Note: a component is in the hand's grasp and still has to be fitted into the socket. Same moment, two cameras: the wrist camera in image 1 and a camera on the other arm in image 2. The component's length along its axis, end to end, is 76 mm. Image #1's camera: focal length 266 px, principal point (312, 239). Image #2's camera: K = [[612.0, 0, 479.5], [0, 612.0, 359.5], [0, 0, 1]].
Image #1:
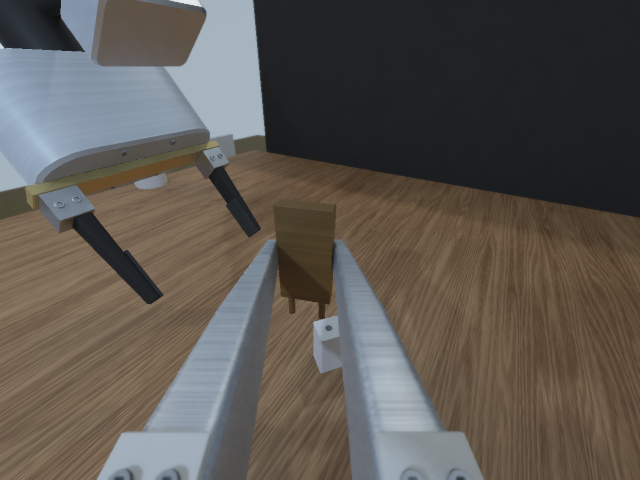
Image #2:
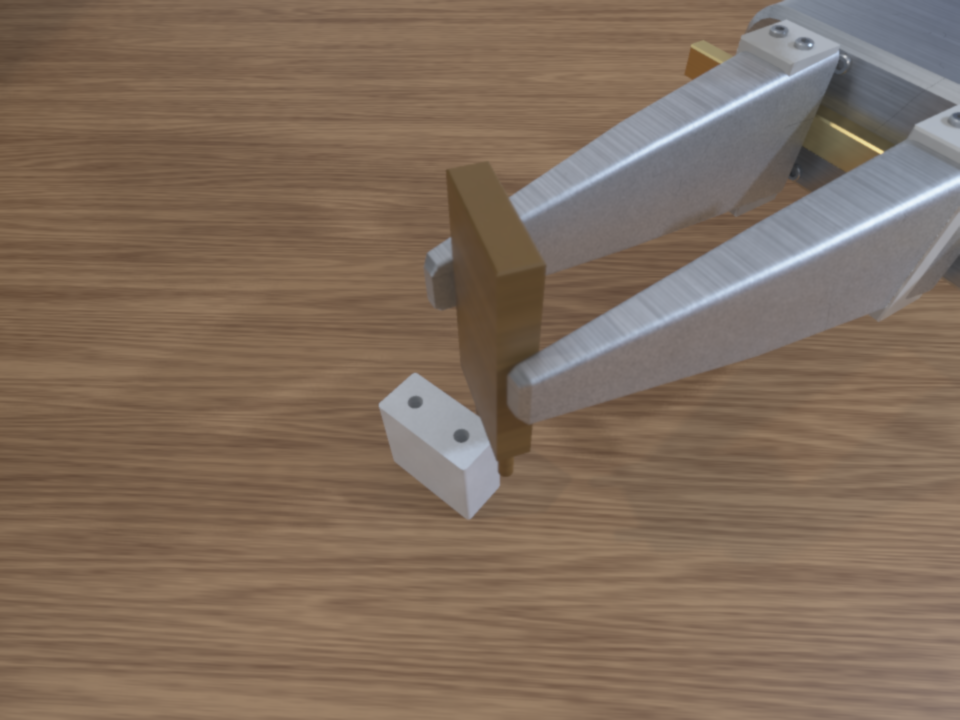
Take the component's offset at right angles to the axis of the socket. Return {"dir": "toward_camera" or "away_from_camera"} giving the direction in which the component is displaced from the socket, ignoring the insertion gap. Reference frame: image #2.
{"dir": "toward_camera"}
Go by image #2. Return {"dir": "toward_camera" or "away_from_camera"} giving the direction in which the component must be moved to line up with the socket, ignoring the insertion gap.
{"dir": "away_from_camera"}
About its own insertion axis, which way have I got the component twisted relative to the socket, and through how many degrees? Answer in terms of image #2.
Clockwise, through 32.2 degrees.
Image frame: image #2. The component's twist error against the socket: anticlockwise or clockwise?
The twist error is clockwise.
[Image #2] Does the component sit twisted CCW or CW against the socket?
It sits twisted 32.2° CW.
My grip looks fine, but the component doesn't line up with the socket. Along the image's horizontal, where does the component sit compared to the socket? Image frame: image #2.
To the right of it.
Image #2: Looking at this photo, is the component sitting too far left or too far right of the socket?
It's sitting too far right.
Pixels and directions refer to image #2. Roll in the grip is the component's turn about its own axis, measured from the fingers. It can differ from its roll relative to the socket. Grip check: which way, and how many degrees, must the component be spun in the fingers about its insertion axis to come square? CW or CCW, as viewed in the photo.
CCW 13.1°
